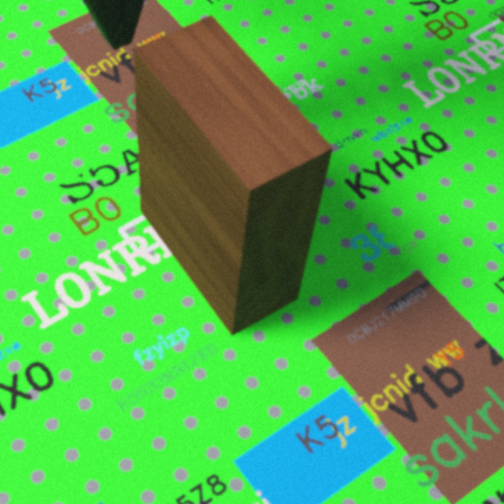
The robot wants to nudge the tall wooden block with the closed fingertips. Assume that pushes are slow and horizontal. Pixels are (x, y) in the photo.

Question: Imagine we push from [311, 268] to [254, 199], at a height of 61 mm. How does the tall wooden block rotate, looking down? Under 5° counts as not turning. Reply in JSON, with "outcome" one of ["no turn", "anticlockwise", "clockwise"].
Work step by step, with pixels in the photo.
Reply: In the photo, it goes mostly up.
The center of mass is at [222, 184]. Projected to the push's height, it's at [224, 162].
The push's line passes through the center of mass.
Pushing up, through the center of mass, slides it with almost no turn.
Answer: {"outcome": "no turn"}
